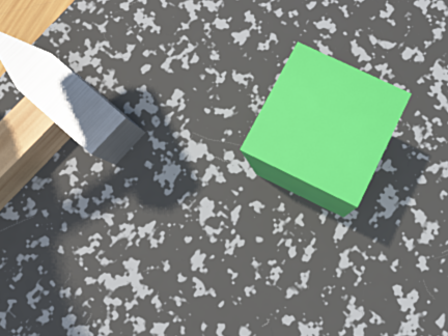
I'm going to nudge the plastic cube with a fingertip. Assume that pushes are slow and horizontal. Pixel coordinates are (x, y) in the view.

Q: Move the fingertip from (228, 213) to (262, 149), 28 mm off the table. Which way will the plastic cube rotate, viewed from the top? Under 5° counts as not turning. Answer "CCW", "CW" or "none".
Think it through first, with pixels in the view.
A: In the view, it goes mostly up.
The center of mass is at (323, 139).
The push's line passes left of the center of mass.
Pushing up, left of the center of mass, turns it clockwise.
Answer: CW
